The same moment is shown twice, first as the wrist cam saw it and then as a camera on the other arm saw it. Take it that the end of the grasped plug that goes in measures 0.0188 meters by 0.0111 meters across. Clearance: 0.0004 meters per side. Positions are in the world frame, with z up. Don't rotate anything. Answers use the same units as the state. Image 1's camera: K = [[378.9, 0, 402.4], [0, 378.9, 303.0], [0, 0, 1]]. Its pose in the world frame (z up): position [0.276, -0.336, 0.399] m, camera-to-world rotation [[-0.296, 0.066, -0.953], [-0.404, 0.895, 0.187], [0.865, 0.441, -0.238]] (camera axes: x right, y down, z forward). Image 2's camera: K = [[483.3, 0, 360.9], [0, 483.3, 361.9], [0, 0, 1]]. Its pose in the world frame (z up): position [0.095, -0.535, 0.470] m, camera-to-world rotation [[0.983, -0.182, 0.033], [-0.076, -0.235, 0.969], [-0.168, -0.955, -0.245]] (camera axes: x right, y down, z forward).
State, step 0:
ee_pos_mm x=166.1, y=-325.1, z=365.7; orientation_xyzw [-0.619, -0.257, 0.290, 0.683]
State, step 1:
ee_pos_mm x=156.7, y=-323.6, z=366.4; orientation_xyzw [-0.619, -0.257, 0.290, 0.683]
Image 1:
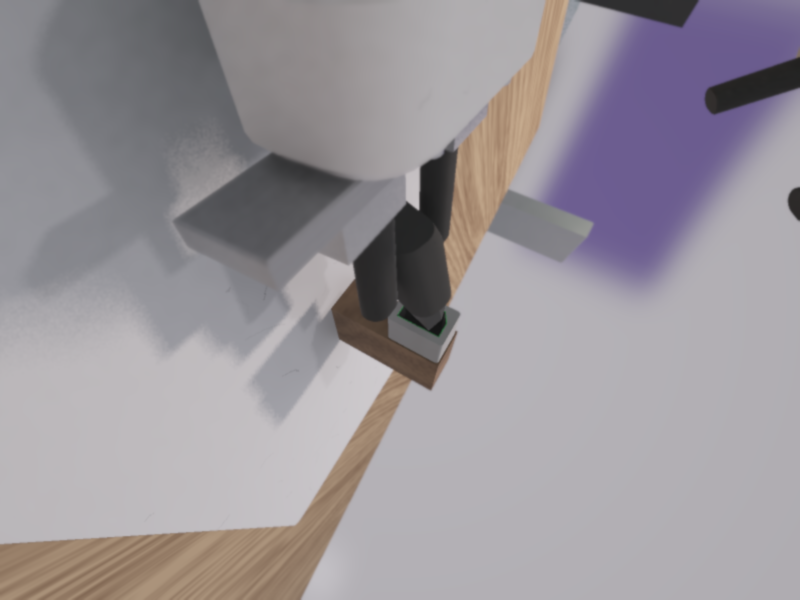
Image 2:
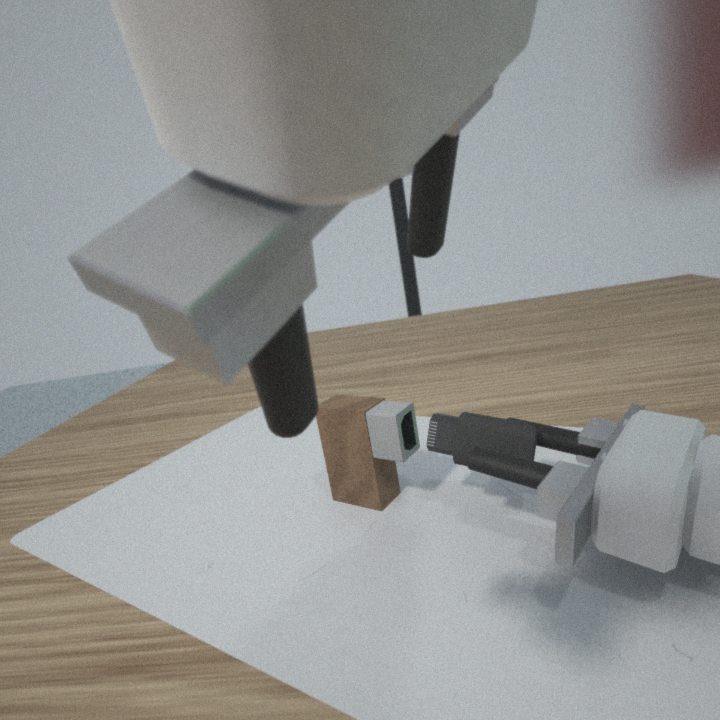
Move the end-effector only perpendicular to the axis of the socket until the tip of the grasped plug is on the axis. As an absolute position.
x=154.9, y=-325.8, z=366.4
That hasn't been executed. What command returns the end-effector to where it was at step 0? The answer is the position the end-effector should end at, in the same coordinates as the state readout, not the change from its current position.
x=166.1, y=-325.1, z=365.7
